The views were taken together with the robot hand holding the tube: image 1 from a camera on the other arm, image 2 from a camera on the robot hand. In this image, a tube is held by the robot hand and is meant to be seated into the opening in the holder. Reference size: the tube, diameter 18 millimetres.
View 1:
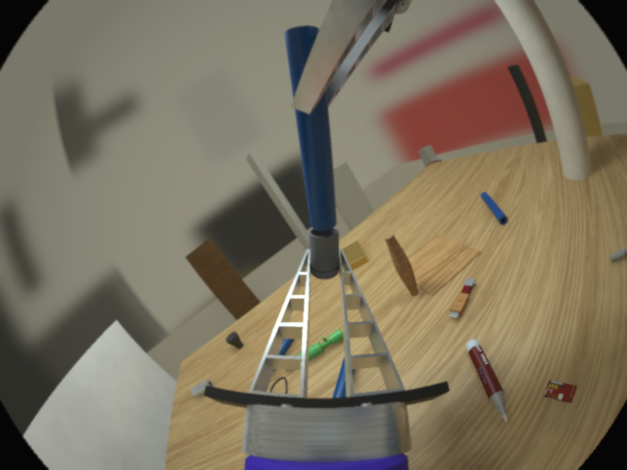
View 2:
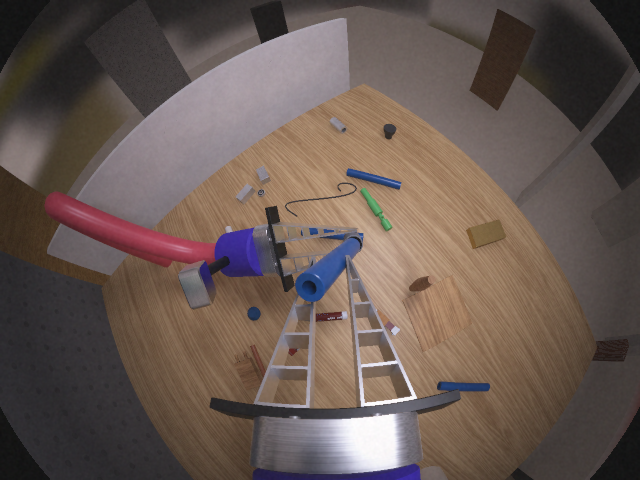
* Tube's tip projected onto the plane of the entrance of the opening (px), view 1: [323, 232]

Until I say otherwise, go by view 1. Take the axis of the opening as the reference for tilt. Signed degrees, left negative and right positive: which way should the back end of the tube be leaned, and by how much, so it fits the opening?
+3°

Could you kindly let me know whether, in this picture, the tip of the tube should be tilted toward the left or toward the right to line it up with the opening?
The tip should be tilted toward the left.
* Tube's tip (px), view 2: [351, 246]
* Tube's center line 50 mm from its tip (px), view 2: [340, 257]

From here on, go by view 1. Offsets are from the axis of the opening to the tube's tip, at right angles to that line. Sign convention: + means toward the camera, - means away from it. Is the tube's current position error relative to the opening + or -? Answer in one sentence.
The error is +.

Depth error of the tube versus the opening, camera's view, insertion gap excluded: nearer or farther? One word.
nearer
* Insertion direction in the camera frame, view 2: [0.09, -0.18, 0.98]
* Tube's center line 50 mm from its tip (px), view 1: [316, 150]
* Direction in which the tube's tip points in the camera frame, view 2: [0.33, -0.17, 0.93]
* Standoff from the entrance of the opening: 7 mm

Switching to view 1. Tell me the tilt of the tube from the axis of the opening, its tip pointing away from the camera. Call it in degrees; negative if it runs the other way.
14

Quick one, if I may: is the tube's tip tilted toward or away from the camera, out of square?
Away
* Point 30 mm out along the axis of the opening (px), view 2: [355, 251]
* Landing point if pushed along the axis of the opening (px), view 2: [351, 245]
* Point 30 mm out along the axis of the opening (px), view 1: [322, 188]
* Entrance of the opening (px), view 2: [353, 244]
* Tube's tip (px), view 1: [323, 223]
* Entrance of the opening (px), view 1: [323, 231]

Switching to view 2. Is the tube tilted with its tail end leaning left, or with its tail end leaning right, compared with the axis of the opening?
Left
